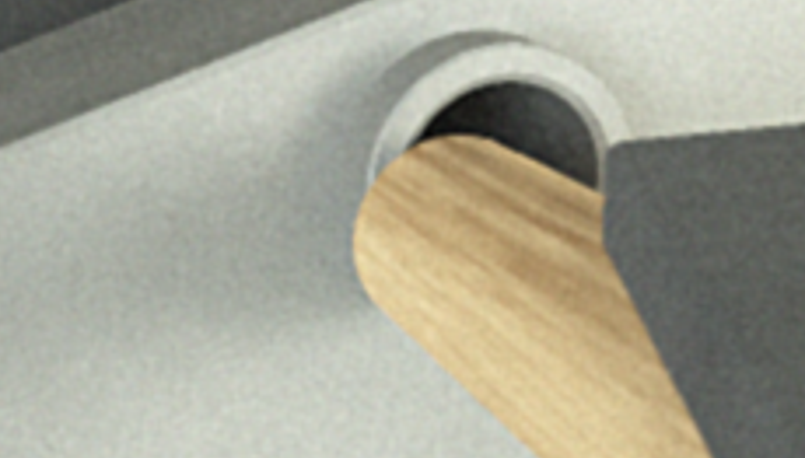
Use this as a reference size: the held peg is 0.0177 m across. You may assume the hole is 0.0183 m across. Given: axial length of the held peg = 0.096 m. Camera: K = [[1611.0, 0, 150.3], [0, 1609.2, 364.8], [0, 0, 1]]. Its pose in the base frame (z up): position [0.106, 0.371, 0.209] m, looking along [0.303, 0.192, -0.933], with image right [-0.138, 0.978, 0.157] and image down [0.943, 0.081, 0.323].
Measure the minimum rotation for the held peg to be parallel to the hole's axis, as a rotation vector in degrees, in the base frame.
[-1, 1, 0]

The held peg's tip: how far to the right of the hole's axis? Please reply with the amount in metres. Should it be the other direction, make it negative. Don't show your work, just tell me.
-0.0051

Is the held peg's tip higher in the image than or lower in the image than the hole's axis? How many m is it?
Lower, 0.0040 m

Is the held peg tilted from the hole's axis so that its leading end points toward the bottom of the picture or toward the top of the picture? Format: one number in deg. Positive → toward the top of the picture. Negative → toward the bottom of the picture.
-1

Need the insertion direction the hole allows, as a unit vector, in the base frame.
[0.00, 0.00, -1.00]

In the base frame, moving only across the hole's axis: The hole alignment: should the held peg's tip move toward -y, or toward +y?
+y
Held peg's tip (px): [451, 236]
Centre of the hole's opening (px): [504, 185]
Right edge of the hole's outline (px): [602, 182]
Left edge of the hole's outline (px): [405, 189]
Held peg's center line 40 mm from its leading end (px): [653, 377]
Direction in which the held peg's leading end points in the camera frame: [-0.15, -0.30, 0.94]
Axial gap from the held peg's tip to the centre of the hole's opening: 0.0014 m
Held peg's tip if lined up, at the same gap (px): [510, 189]
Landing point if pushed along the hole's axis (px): [446, 232]
